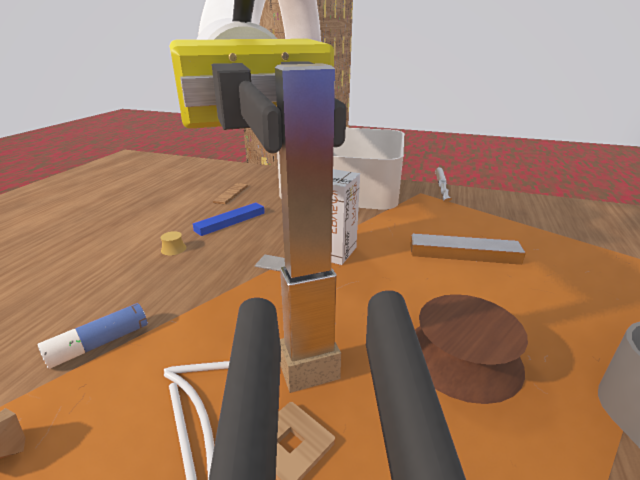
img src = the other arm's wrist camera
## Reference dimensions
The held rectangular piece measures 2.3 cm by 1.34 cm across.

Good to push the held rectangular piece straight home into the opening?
Yes. It's lined up and straight, so slide it straight in.
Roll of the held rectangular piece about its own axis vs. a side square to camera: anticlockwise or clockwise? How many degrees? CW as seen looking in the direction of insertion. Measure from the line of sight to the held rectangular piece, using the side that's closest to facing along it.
17° anticlockwise
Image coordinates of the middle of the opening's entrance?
(307, 271)
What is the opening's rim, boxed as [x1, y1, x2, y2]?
[284, 261, 331, 281]
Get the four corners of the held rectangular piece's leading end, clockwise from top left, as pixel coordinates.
(287, 267), (322, 261), (328, 271), (292, 278)
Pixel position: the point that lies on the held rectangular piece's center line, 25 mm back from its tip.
(307, 229)
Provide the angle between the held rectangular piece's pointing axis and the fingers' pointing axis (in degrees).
87
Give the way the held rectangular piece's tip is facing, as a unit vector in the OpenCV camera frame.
[0.00, 0.88, 0.48]
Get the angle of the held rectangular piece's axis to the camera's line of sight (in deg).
57
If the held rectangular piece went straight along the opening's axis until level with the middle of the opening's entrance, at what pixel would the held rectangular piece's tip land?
(307, 271)
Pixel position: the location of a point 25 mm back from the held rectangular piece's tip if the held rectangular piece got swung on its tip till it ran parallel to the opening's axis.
(307, 229)
